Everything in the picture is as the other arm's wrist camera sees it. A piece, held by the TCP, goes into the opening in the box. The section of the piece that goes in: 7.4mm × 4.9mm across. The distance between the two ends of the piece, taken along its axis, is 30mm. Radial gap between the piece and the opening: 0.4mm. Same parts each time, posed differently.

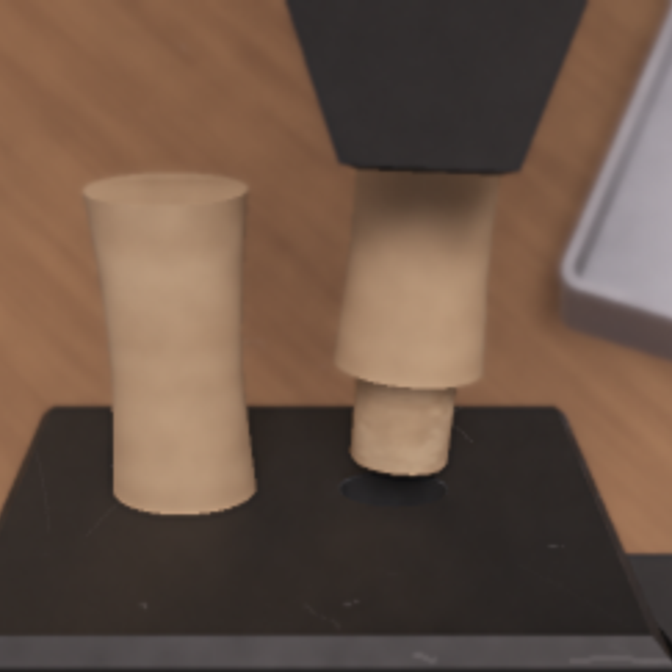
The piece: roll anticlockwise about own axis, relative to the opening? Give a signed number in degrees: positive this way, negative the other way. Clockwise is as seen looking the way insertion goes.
-10

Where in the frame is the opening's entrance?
(393, 488)

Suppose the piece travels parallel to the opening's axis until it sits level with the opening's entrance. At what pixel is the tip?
(396, 487)

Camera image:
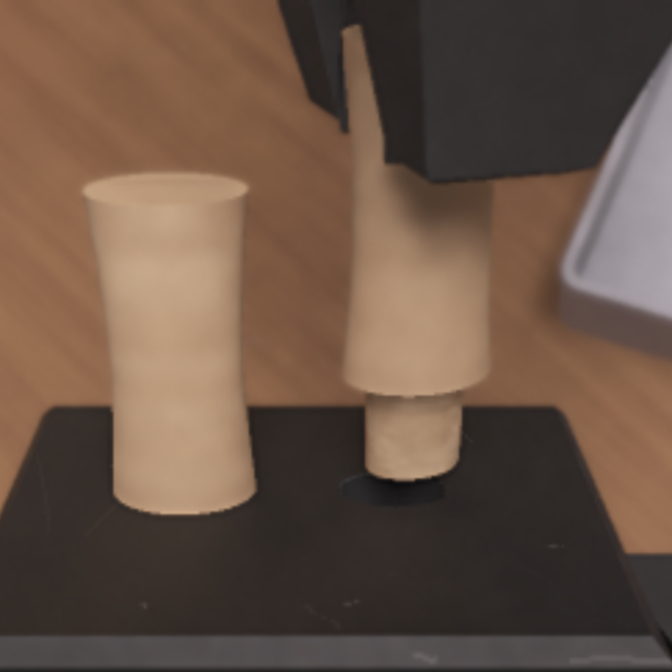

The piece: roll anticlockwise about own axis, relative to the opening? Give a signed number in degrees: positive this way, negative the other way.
14

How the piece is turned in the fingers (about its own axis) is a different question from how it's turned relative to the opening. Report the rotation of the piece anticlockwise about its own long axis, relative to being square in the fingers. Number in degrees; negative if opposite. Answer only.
-2

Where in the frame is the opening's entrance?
(393, 488)

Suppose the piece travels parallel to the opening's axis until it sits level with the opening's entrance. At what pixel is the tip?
(410, 486)

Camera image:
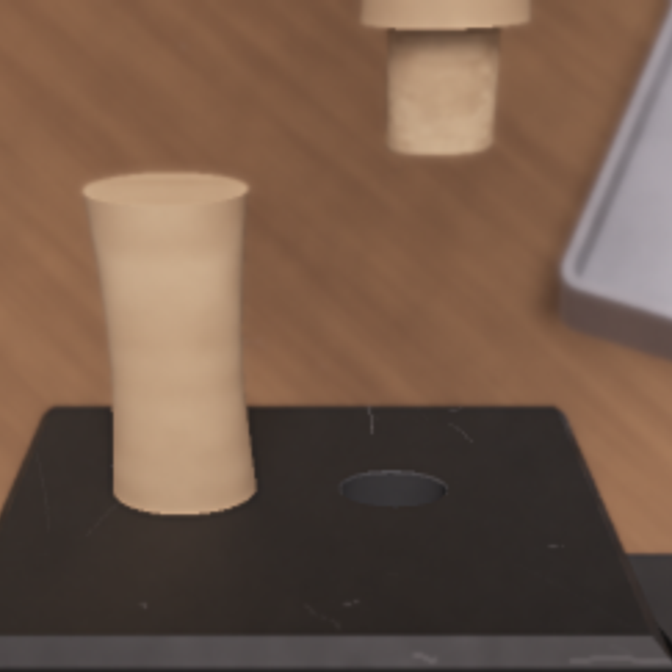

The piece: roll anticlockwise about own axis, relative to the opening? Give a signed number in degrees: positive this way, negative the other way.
6

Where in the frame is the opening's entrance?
(393, 488)

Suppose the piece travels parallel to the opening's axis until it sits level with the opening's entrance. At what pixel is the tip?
(419, 469)

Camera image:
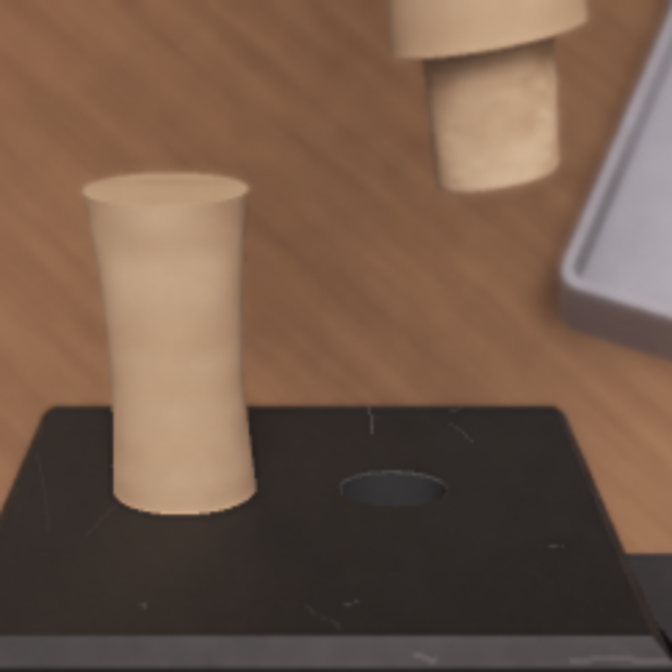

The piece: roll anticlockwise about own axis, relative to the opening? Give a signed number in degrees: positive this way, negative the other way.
2

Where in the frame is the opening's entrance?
(393, 488)

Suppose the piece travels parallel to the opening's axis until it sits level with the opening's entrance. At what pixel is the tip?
(464, 543)

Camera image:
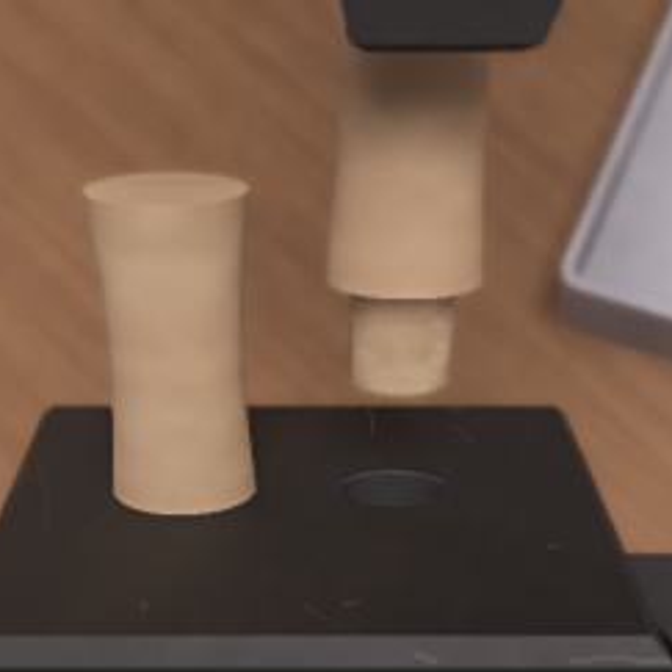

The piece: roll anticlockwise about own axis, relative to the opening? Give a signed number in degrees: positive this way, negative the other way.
0

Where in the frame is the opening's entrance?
(393, 488)

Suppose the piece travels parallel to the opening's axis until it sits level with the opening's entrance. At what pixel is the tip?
(393, 488)

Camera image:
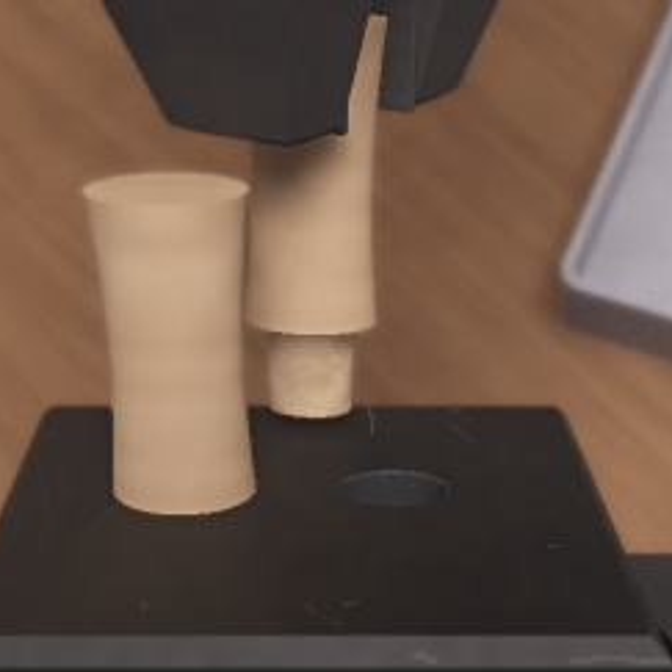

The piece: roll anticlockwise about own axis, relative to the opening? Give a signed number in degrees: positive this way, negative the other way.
-10

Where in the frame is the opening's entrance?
(393, 488)

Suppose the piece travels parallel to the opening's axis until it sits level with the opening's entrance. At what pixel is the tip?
(309, 414)
